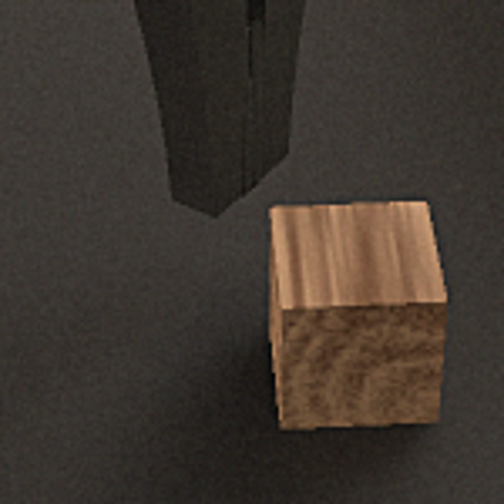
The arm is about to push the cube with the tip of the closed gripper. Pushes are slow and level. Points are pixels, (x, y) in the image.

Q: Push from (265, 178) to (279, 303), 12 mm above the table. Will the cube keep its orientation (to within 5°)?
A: No.
